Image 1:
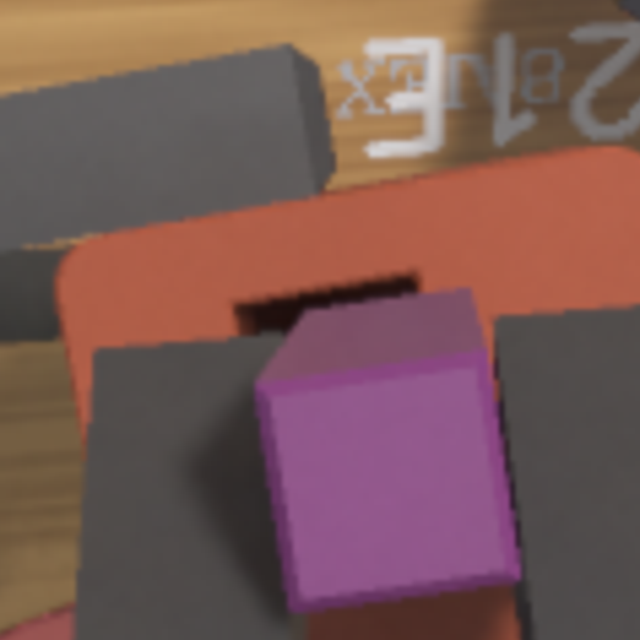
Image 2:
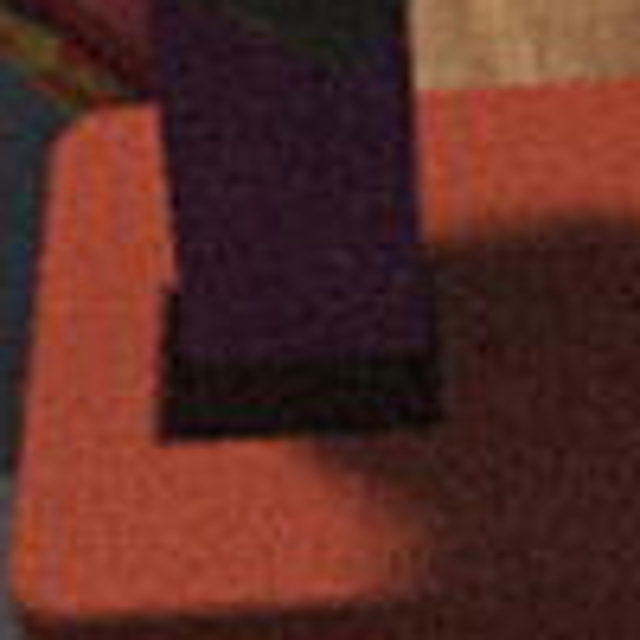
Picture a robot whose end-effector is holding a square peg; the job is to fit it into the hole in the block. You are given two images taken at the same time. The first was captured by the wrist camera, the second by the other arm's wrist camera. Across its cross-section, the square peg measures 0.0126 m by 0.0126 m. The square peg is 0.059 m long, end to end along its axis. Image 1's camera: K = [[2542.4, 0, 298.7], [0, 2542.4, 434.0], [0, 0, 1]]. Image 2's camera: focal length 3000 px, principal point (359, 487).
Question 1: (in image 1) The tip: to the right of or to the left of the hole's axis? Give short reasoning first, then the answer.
Tip at (400, 379), hole at (339, 381)
Gap along the axis ≈ 0.1 mm
Pushed straight in, it lands at (400, 379)
Its miss has a component of 61.6 px to the right
Scale that way ≈ 13.12 px/mm
Offset = 61.6 / 13.12 = 4.7 mm
Answer: right
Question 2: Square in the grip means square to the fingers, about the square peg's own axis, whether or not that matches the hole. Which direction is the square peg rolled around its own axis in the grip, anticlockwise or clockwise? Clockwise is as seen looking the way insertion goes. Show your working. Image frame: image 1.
Across its tip, its midline runs from (329, 390) to (472, 369)
Square in the fingers, that would run from (328, 385) to (473, 374)
So it's rolled about 4° anticlockwise
Answer: anticlockwise
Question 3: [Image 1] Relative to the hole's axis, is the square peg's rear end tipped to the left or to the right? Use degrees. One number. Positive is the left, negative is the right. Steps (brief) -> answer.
Tip at (400, 379)
50 mm back along its center line: (390, 463)
If it were straight, that would be at (390, 463)
The difference has a component of 0.0 px to the left
At about 17.68 px/mm, that's 0.0 / 17.68 = 0.0 mm
Its rear end leans asin(0.0 / 50) = 0° that way
Answer: 0
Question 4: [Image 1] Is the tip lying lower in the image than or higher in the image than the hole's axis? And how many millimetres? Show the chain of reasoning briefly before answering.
Tip at (400, 379), hole at (339, 381)
Gap along the axis ≈ 0.1 mm
Pushed straight in, it lands at (400, 379)
Its miss has a component of 2.3 px toward the top of the picture
Scale that way ≈ 13.07 px/mm
Offset = 2.3 / 13.07 = 0.2 mm
Answer: 0.2 mm higher
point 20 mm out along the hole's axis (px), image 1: (328, 409)
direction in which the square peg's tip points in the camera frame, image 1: [0.05, -0.12, 0.99]
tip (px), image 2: (308, 299)
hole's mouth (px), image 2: (297, 352)
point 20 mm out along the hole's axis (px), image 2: (268, 13)
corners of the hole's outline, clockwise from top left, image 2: (166, 285), (426, 269), (438, 424), (158, 441)
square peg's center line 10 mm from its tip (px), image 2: (295, 138)
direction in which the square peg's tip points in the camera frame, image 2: [0.06, 0.79, 0.61]
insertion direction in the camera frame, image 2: [0.06, 0.79, 0.61]
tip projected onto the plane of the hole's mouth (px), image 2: (308, 301)
